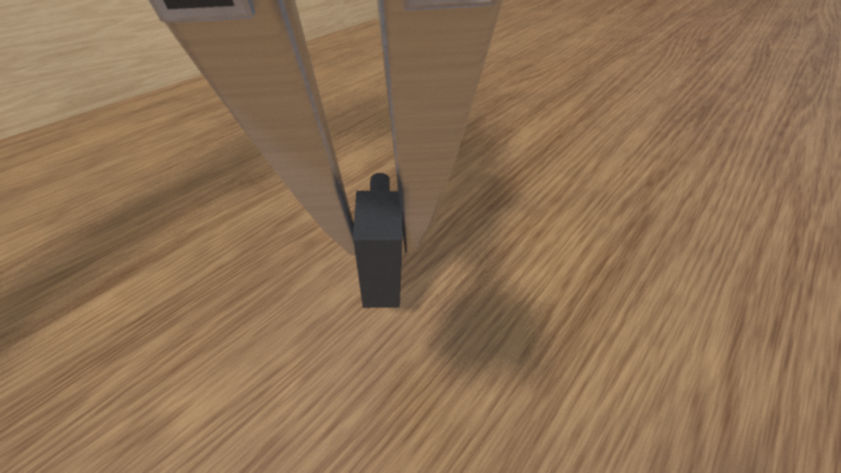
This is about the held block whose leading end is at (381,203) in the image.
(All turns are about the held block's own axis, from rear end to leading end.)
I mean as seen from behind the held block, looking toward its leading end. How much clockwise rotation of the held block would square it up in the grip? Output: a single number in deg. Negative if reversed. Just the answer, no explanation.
-5
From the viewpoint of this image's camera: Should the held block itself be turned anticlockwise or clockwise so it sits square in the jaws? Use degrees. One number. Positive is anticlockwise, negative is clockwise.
5
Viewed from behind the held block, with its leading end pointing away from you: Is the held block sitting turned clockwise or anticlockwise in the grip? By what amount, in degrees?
clockwise, 5 deg
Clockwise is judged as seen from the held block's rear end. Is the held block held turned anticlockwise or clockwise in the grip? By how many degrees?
clockwise, 5 deg
